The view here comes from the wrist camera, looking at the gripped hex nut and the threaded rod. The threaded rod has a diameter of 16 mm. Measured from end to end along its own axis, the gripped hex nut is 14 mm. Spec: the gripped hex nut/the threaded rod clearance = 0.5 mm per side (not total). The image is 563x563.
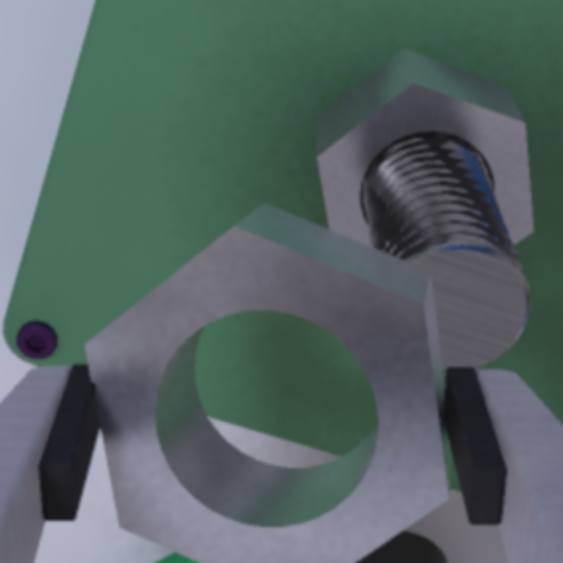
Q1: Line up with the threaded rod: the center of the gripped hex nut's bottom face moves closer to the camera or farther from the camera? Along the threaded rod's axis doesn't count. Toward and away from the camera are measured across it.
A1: farther
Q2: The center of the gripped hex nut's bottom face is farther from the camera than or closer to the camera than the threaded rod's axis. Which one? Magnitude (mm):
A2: 9.6 mm closer
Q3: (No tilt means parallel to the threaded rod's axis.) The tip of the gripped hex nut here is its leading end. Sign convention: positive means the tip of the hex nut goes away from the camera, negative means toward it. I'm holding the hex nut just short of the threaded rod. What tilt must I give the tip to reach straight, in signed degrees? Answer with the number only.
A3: -18
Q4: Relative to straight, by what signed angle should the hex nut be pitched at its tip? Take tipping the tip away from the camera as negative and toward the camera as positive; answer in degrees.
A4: +18°
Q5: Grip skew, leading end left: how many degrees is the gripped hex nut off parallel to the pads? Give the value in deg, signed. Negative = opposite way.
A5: -9
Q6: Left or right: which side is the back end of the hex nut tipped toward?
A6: Left
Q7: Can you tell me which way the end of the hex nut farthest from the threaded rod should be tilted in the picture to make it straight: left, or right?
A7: Right
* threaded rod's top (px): (456,311)
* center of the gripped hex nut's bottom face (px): (291,373)
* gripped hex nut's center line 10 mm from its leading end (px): (272,407)
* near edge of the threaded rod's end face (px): (450,250)
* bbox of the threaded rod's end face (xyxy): [387, 250, 526, 370]
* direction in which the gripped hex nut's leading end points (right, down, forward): [0.15, -0.23, 0.96]
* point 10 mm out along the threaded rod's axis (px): (469,362)
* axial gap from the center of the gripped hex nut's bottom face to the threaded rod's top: 22.8 mm
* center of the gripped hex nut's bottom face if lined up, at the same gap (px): (488,439)
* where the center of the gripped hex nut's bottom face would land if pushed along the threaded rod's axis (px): (289,252)
